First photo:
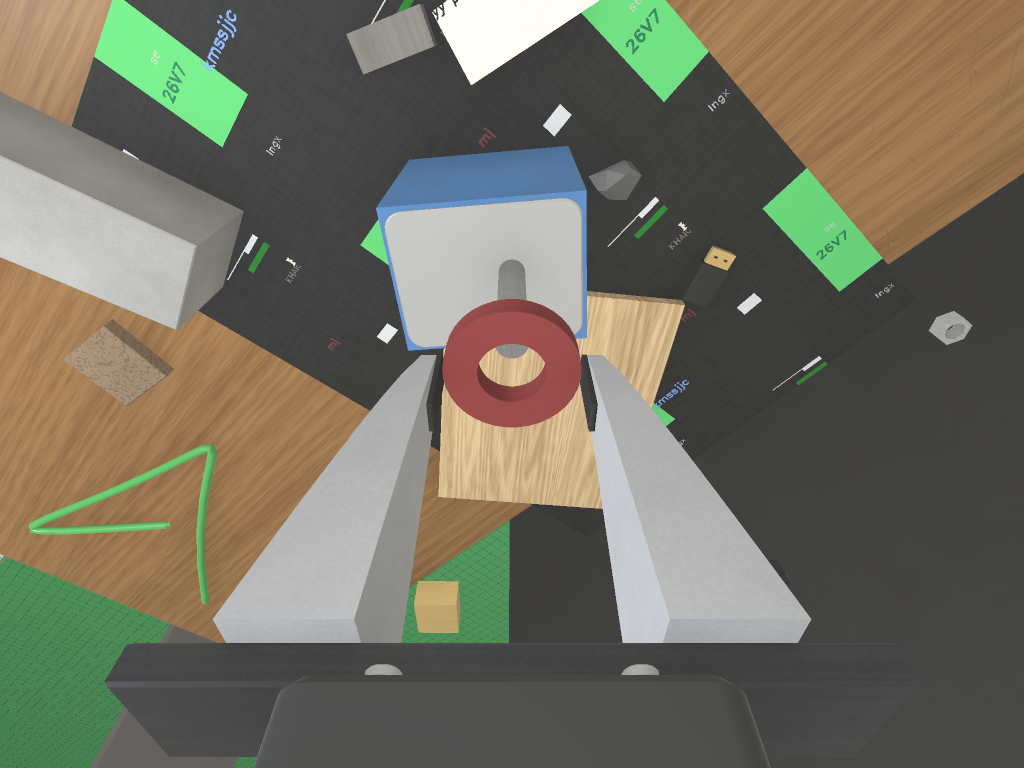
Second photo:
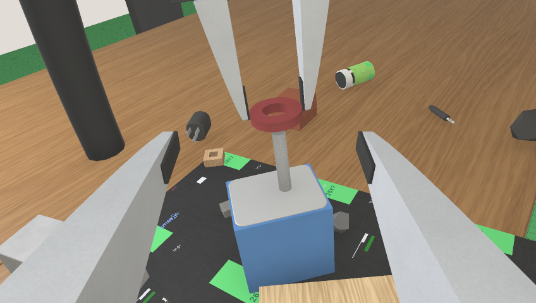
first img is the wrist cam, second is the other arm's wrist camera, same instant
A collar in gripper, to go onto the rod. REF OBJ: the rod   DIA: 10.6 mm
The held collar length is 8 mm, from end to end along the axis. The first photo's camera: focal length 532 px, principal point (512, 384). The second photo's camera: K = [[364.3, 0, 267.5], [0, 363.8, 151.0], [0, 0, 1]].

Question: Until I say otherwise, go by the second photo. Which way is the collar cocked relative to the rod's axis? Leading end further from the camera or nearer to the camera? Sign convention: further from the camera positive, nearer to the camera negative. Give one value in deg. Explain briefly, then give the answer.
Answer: If it were straight, the collar would be seen about 61° from end-on
It's seen about 61° from end-on
Its tail end leans 61 - 61 = 0°
So: 0
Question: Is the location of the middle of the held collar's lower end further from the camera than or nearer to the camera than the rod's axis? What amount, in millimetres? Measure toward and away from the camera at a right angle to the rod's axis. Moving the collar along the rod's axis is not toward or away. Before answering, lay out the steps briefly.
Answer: The second photo: leading end at (276, 118), rod at (278, 131)
The first photo: leading end at (512, 359), rod at (511, 344)
Let g be the gap along the axis, d the offset away from the second photo's camera, and s the offset to the right in the second photo
s ≈ -0.1 mm
In the second photo it looks 10.0 mm out along the axis: 0.86 g + 0.52 d = 10.0
In the first photo it looks 4.4 mm out along the axis: 0.51 g - 0.86 d + 0.07 s = 4.4
Solving: g = 10.8 mm, d = 1.3 mm
So: 1.3 mm further
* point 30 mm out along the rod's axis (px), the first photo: (511, 401)
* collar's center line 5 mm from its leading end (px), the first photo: (511, 368)
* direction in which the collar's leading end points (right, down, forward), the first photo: [0.00, -0.58, 0.82]
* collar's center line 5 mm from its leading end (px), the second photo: (275, 112)
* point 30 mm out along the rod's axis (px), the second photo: (274, 96)
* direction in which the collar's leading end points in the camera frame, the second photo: [0.12, 0.82, 0.56]
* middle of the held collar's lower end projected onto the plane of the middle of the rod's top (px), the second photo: (278, 130)
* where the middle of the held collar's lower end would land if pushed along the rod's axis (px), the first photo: (512, 340)
